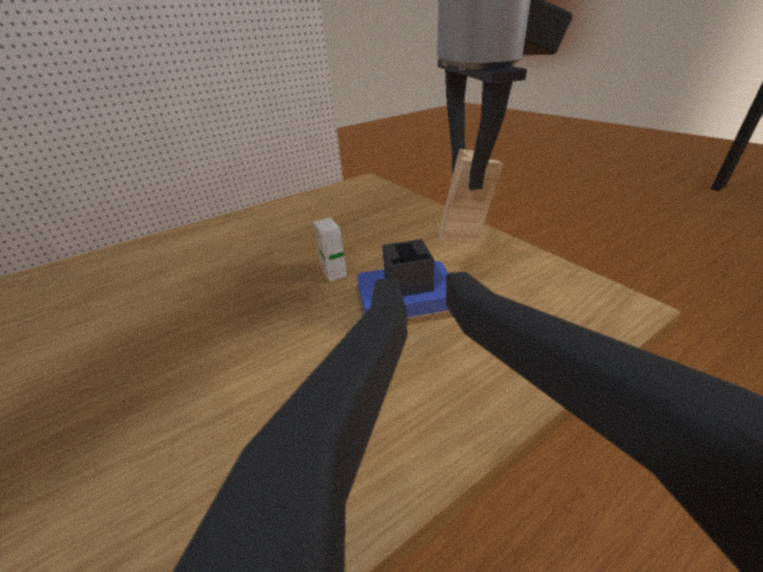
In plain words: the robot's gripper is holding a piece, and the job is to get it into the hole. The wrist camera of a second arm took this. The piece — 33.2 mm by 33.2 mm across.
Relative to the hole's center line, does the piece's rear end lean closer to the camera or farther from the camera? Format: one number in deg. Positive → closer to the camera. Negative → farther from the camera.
-2
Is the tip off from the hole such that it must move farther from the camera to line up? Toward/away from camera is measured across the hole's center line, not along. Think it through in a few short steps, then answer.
Tip at (453, 235), hole at (407, 251)
Gap along the axis ≈ 9.8 mm
Pushed straight in, it lands at (452, 244)
Its miss has a component of 7.1 px farther from the camera
Scale that way ≈ 0.55 px/mm
Offset = 7.1 / 0.55 = 12.9 mm
So: No
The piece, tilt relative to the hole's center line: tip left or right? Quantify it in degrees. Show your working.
Tip at (453, 235)
50 mm back along its center line: (468, 181)
If it were straight, that would be at (456, 181)
The difference has a component of 12.1 px right
At about 1.23 px/mm, that's 12.1 / 1.23 = 9.8 mm
Its rear end leans asin(9.8 / 50) = 11° that way, so its tip points left
So: Left, 11°
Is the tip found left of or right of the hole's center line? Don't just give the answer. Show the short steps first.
Tip at (453, 235), hole at (407, 251)
Gap along the axis ≈ 9.8 mm
Pushed straight in, it lands at (452, 244)
Its miss has a component of 45.4 px right
Scale that way ≈ 1.1 px/mm
Offset = 45.4 / 1.1 = 41.3 mm
So: Right
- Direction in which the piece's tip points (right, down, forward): [-0.14, 0.81, 0.56]
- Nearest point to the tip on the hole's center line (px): (406, 242)
